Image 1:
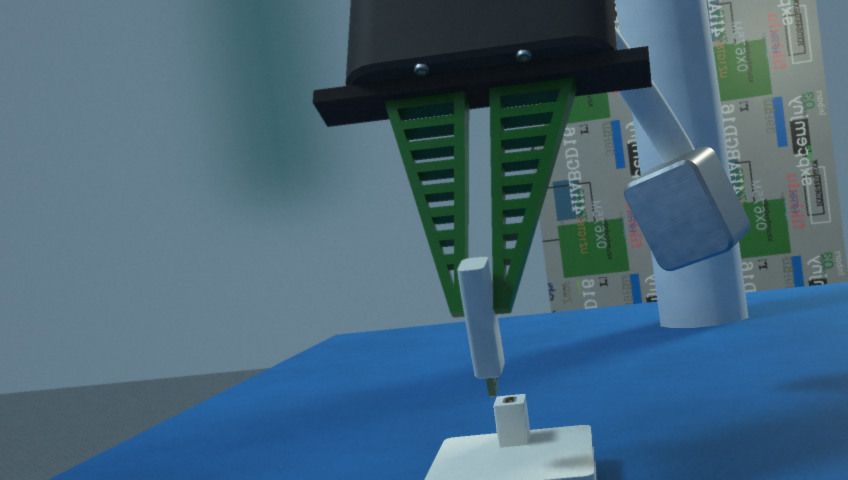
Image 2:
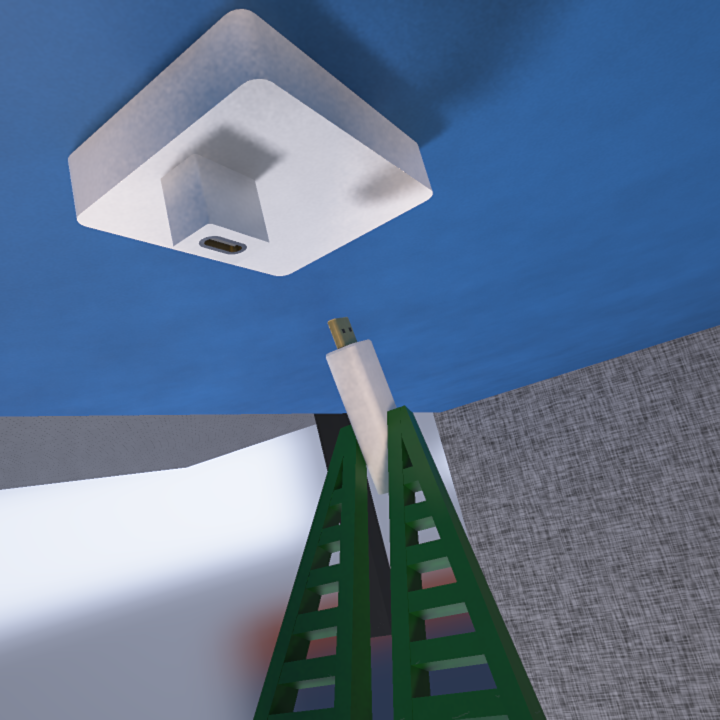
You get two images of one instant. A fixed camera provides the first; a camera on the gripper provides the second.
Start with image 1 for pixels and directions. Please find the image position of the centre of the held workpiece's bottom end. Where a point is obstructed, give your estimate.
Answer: [493, 391]
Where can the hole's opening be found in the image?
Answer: [509, 399]
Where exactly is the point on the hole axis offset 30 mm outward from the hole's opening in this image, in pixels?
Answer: [498, 312]
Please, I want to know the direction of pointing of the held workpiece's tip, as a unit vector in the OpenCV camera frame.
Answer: [0.17, 0.95, 0.25]
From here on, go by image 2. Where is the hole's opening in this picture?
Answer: [223, 245]
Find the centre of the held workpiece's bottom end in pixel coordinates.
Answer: [337, 319]
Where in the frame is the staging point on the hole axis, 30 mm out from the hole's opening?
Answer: [256, 398]
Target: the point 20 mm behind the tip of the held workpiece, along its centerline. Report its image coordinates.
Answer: [367, 398]
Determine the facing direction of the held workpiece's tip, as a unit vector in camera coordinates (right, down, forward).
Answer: [-0.36, -0.93, 0.03]
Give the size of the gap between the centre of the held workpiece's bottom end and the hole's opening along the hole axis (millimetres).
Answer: 10
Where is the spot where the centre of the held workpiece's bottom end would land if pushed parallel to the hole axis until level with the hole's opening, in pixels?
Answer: [327, 279]
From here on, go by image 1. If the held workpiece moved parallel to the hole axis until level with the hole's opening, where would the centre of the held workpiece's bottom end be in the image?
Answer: [497, 424]
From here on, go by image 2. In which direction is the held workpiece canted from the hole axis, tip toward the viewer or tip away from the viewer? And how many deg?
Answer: 10.7° toward
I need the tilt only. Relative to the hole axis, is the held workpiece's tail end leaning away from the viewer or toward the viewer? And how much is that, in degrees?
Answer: 10.7° away
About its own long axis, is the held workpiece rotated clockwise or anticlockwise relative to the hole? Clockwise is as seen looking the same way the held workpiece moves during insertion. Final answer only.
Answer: Clockwise
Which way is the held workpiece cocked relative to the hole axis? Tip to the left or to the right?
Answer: Left
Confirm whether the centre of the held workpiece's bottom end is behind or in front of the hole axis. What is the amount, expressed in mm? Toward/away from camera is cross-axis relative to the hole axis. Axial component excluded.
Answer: 29 mm behind
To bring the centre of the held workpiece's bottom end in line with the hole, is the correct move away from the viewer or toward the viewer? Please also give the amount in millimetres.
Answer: 29 mm toward
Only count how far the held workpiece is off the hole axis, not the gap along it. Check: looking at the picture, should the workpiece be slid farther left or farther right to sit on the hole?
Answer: Farther left
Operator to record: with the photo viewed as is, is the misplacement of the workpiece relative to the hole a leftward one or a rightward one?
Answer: Rightward
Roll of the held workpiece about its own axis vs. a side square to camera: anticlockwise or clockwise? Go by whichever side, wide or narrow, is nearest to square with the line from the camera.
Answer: Anticlockwise
